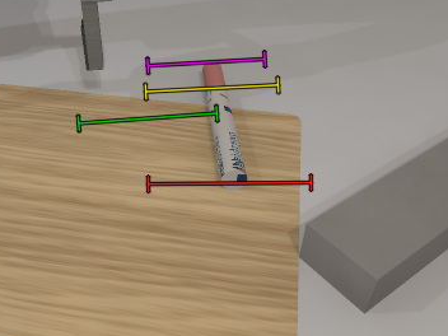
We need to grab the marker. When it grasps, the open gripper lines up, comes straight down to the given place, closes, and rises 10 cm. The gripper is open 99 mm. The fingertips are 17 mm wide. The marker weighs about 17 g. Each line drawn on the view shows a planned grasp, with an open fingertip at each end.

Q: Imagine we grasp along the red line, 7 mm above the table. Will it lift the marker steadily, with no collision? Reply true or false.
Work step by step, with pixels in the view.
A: Open fingertips: [148, 184] and [311, 182]
Way in: clear.
The fingers overlap it by 9 mm from their tips.
Width at the pads: 15 mm
Once gripped, the pads press on it head-on.
Weight: about 17 g
Center of mass: [221, 116], 68 mm horizontally from the middle of where it's gripped
The pads can hold that.
Answer: true
